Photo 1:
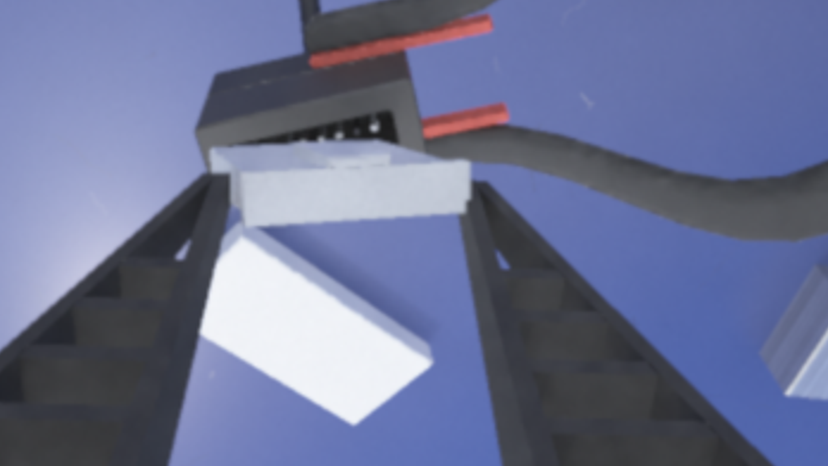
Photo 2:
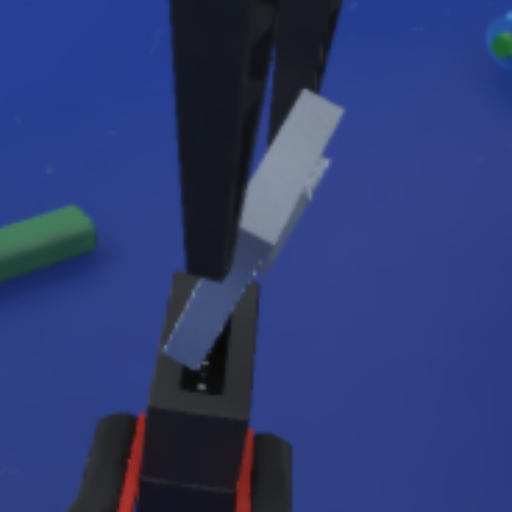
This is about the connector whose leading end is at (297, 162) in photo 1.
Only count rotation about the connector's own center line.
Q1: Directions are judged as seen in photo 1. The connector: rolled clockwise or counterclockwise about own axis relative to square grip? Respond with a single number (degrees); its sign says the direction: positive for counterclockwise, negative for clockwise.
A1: +2.7
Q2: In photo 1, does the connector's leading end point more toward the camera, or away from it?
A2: Away
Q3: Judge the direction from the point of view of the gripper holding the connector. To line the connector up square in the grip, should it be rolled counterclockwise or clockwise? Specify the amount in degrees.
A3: Clockwise, 2.7 degrees
